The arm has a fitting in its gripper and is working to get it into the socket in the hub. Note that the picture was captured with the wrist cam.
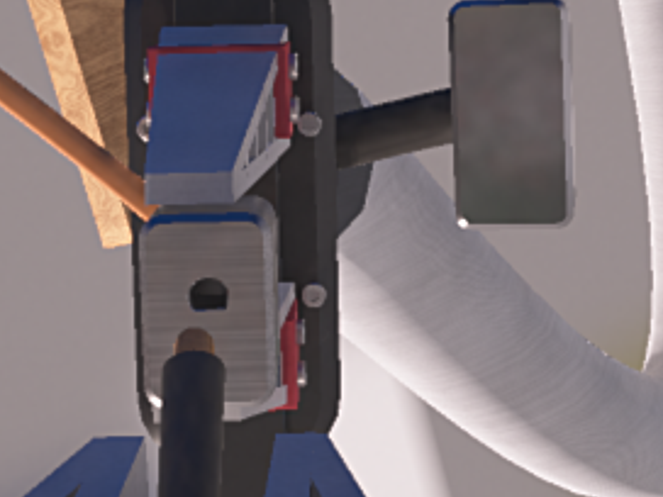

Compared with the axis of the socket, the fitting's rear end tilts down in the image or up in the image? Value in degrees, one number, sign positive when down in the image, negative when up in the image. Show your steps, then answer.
Tip at [194, 345]
30 mm back along its center line: [191, 440]
If it were straight, that would be at [164, 423]
The difference has a component of 16.9 px down in the image
At about 10.0 px/mm, that's 16.9 / 10.0 = 1.7 mm
Its rear end leans asin(1.7 / 30) = 3° that way, so its tip points up in the image
So: +3
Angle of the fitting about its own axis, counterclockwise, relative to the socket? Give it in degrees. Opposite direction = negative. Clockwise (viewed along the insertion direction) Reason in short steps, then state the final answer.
Across its tip, its midline runs from [174, 346] to [213, 344]
Matched to the socket, that would run from [174, 346] to [213, 344]
So it's rolled about 0°
So: 0
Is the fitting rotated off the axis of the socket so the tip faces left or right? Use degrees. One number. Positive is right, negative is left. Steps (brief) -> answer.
Tip at [194, 345]
30 mm back along its center line: [191, 440]
If it were straight, that would be at [164, 423]
The difference has a component of 26.7 px right
At about 10.26 px/mm, that's 26.7 / 10.26 = 2.6 mm
Its rear end leans asin(2.6 / 30) = 5° that way, so its tip points left
So: -5
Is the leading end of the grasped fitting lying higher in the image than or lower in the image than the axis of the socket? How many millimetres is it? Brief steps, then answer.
Tip at [194, 345], socket at [208, 297]
Gap along the axis ≈ 19.4 mm
Pushed straight in, it lands at [208, 308]
Its miss has a component of 11.1 px down in the image
Scale that way ≈ 7.37 px/mm
Offset = 11.1 / 7.37 = 1.5 mm
So: lower, 1.5 mm
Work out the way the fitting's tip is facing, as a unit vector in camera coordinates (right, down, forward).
[-0.10, -0.15, 0.98]
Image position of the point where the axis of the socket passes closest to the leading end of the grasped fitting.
[194, 333]
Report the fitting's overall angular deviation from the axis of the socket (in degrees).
6 degrees
